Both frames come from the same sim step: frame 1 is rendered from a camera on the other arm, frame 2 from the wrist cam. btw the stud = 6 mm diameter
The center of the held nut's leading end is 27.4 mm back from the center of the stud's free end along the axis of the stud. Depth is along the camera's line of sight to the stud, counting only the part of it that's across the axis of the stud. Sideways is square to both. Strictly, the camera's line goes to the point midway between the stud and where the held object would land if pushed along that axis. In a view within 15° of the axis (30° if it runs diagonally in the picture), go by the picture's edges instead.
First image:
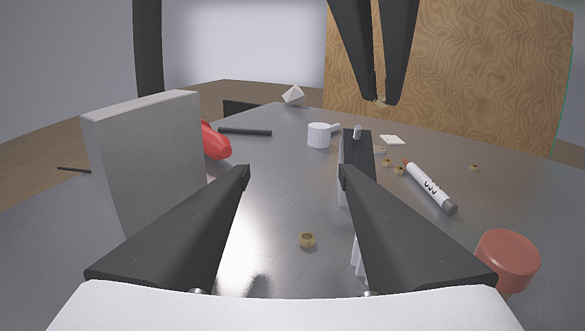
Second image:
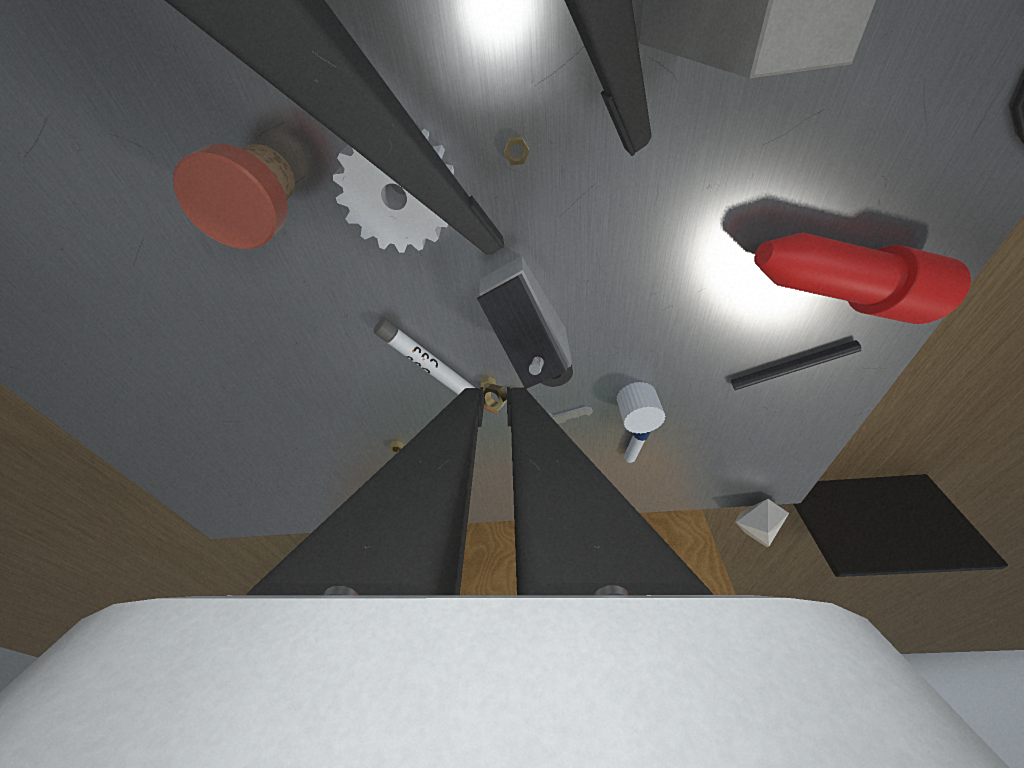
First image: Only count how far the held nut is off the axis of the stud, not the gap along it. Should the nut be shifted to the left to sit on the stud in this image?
Yes
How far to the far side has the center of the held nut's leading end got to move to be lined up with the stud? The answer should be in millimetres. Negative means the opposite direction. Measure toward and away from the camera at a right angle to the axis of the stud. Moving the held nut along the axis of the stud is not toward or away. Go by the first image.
0
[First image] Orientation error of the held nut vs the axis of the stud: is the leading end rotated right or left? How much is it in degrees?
Left, 16°
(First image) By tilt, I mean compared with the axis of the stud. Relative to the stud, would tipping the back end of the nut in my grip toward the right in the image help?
No
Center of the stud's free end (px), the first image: (358, 126)
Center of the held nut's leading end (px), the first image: (380, 102)
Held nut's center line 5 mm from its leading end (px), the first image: (383, 98)
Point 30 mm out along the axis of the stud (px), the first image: (364, 96)
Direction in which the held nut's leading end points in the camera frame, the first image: [-0.24, 0.52, 0.82]
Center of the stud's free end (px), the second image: (534, 369)
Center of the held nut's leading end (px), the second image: (497, 395)
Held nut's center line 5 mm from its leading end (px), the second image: (491, 399)
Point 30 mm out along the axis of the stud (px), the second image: (524, 392)
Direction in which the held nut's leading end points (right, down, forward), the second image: [0.48, -0.35, 0.80]
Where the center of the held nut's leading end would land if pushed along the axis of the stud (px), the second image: (510, 374)
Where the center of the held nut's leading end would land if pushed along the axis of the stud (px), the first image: (373, 130)
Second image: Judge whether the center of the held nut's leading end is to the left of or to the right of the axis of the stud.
Left
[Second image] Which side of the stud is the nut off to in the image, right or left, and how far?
Left, 9 mm
